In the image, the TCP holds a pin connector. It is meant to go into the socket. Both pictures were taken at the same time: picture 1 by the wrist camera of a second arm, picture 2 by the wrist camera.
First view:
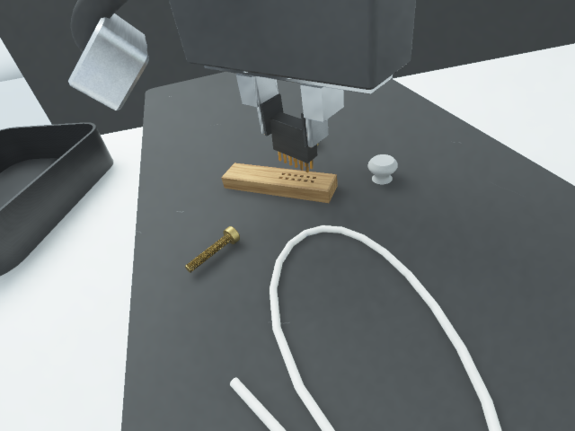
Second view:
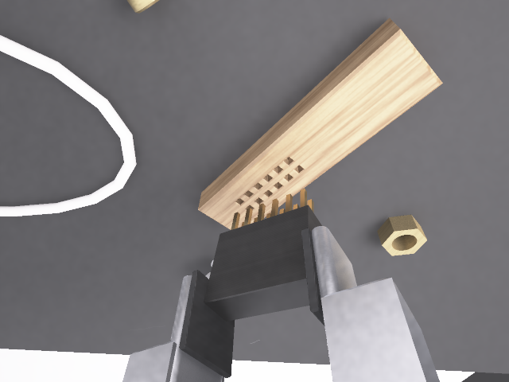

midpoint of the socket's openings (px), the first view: [297, 177]
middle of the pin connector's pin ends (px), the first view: [295, 164]
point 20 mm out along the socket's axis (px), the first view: [294, 154]
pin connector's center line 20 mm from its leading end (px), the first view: [294, 141]
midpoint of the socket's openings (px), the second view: [268, 186]
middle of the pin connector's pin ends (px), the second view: [272, 207]
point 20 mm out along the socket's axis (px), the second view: [268, 226]
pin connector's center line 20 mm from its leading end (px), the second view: [267, 255]
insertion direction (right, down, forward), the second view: [0.02, -0.66, 0.75]
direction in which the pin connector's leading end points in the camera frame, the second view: [0.12, -0.68, 0.72]
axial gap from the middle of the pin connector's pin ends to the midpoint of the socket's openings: 11 mm
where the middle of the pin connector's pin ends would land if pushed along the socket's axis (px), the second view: [272, 187]
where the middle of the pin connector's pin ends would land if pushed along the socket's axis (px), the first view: [297, 176]

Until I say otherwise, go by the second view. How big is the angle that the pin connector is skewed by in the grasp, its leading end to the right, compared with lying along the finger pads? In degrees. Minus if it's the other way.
+6

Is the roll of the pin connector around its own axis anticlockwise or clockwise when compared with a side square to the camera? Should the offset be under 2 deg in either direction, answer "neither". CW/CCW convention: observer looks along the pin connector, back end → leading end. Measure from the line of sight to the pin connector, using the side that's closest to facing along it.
anticlockwise

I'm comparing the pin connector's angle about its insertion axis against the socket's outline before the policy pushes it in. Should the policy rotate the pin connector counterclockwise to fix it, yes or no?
Yes.

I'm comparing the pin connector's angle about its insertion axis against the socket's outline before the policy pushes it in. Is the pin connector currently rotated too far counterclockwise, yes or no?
No.

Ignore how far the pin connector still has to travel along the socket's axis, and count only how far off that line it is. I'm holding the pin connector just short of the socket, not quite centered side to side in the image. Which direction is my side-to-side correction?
Leftward.

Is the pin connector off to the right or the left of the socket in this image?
The right

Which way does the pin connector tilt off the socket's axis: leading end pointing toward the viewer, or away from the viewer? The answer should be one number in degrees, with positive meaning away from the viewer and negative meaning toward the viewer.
-2

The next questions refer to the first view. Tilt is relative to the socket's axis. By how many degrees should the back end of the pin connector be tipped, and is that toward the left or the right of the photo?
3°, toward the left.

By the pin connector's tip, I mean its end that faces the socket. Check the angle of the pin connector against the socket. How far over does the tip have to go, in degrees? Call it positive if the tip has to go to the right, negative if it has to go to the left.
+3°

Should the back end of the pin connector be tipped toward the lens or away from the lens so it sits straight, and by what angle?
Away from the lens, 5°

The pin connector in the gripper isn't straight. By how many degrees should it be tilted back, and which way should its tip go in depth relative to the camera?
5°, tip toward the camera
